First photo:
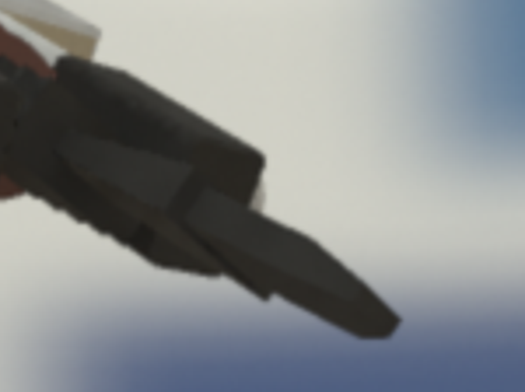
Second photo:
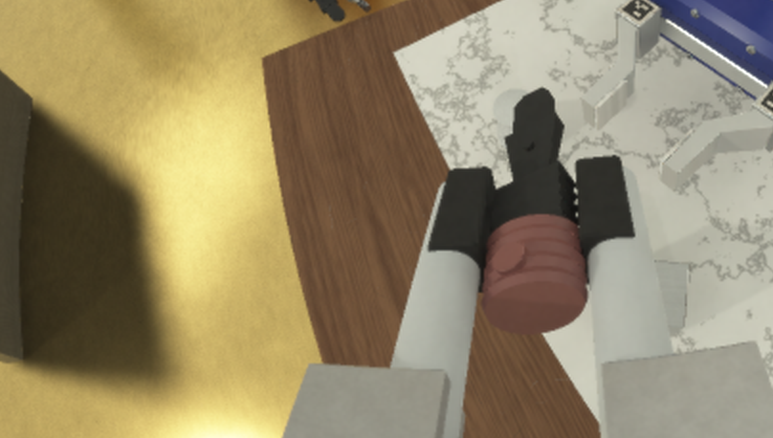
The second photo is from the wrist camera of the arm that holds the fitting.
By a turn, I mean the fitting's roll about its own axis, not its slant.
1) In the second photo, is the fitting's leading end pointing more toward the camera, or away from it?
away

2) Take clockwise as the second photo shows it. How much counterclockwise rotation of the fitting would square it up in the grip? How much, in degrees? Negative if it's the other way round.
-23
